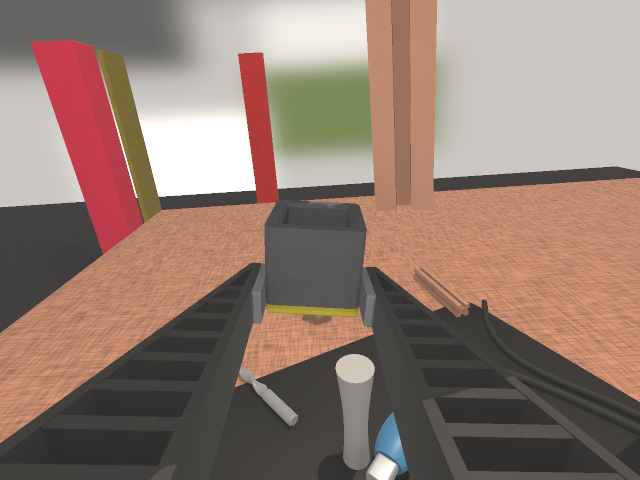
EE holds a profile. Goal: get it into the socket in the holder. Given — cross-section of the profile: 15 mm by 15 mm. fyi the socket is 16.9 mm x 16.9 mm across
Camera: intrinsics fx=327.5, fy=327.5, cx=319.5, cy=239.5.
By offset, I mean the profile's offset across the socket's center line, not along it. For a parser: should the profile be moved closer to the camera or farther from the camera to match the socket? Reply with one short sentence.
It should be moved closer to the camera.
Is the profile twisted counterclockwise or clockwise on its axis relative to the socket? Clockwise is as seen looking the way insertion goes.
clockwise
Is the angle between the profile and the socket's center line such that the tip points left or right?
right
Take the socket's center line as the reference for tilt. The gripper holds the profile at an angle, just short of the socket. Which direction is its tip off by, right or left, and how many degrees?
Right, 8.9 degrees
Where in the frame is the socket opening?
(317, 213)
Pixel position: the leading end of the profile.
(403, 201)
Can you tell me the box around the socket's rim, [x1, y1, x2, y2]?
[280, 203, 351, 226]
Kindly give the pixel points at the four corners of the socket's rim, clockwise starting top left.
(288, 203), (347, 206), (351, 226), (280, 222)
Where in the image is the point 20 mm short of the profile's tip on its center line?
(402, 130)
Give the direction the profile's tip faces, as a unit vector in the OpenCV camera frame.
[0.11, 0.92, 0.38]
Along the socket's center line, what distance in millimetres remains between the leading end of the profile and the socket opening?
1.7 mm
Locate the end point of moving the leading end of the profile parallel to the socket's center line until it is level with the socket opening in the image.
(402, 207)
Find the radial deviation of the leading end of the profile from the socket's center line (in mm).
26.8
